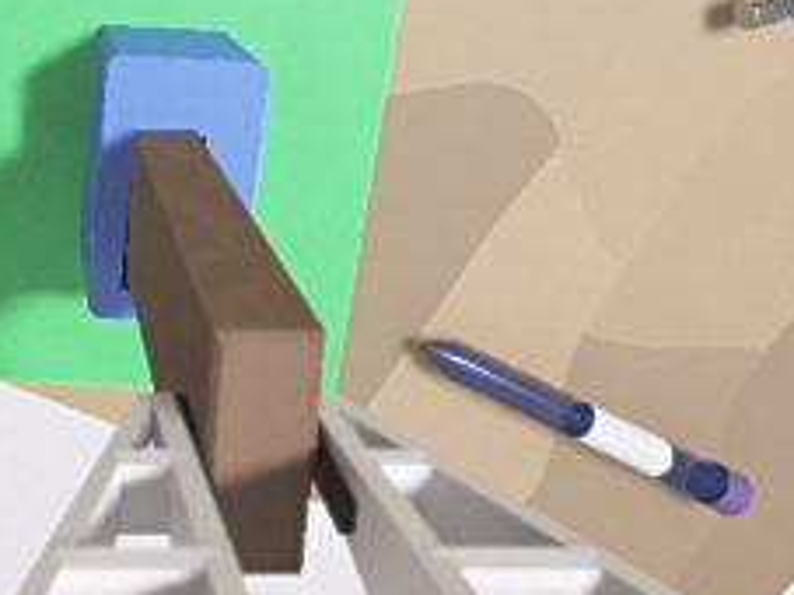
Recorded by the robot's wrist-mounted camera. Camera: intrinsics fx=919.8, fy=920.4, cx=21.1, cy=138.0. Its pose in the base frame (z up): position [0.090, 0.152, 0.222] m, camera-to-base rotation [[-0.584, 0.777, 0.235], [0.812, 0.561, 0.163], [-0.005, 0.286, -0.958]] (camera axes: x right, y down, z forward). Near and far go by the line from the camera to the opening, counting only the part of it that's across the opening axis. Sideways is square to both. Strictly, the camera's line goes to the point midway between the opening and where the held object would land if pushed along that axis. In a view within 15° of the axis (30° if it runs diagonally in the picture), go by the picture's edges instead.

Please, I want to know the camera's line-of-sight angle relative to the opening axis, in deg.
23
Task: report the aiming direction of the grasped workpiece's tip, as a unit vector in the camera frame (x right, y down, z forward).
[0.01, -0.28, 0.96]
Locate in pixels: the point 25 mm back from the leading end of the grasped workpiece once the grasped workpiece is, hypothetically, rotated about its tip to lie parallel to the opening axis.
(180, 256)
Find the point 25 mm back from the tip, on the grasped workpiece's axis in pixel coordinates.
(179, 255)
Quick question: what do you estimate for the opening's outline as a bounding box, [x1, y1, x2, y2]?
[120, 133, 206, 293]
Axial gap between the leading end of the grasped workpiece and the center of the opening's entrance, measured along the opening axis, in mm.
0.3 mm
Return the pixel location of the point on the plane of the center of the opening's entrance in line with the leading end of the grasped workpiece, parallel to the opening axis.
(160, 204)
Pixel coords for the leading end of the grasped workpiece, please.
(160, 205)
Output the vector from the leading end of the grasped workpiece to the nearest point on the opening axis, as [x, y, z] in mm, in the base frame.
[1.5, 1.8, 0.0]
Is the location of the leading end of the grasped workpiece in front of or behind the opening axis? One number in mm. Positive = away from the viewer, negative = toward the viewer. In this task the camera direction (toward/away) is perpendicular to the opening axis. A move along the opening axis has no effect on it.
-2.3
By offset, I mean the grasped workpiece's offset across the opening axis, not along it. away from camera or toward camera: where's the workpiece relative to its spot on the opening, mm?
toward camera, 2.3 mm
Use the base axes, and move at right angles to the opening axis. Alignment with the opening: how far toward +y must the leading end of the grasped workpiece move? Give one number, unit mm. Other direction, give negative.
1.8
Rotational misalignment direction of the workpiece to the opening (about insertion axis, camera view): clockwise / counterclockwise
counterclockwise
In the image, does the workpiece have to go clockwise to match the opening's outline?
Yes.
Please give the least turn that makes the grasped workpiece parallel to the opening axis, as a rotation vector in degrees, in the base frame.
[0, 0, 0]
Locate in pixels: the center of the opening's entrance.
(162, 215)
